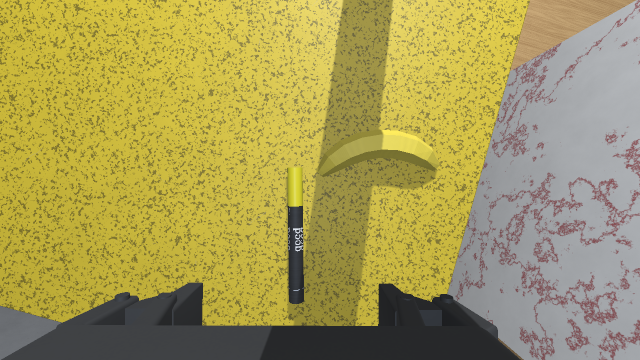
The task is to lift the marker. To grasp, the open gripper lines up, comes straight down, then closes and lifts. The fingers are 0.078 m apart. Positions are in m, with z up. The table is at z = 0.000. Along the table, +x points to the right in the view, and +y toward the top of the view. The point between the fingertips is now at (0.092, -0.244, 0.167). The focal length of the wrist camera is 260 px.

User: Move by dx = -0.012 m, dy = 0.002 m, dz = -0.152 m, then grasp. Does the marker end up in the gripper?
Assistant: No.

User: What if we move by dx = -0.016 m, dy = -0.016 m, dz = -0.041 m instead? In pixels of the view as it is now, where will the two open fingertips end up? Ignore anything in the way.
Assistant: (204, 300) and (335, 300)

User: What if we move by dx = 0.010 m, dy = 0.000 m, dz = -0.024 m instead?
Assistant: (241, 284) and (386, 285)

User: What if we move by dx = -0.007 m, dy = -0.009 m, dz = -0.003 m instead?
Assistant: (191, 322) and (362, 322)
